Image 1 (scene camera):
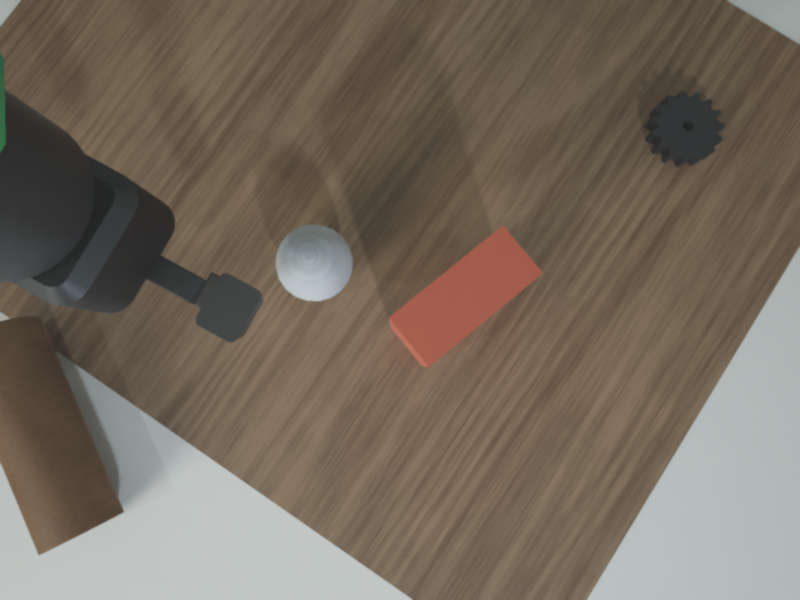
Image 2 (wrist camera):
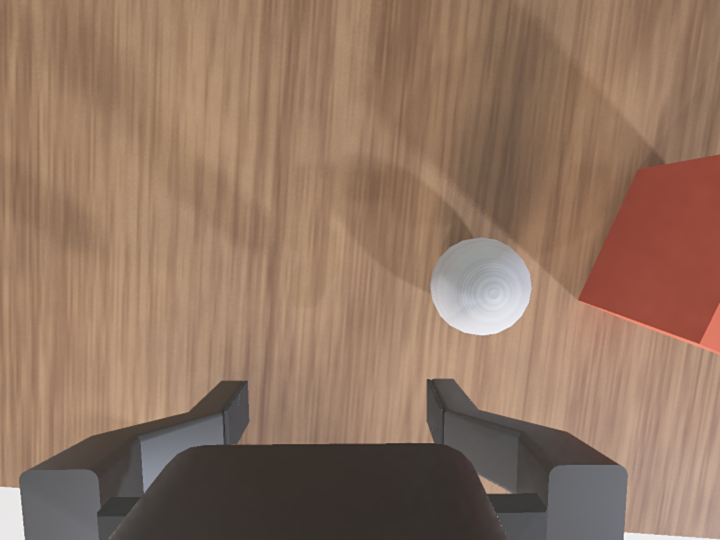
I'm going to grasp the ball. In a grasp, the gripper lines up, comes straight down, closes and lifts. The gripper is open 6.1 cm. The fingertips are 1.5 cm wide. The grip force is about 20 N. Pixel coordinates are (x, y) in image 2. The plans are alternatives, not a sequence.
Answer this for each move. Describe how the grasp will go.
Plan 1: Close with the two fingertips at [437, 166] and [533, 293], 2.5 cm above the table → A finger hits the ball on the way in.
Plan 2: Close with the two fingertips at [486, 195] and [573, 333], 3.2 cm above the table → It slips out as the fingers close.
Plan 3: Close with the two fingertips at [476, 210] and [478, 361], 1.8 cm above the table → It's held firmly, and lifts cleanly.
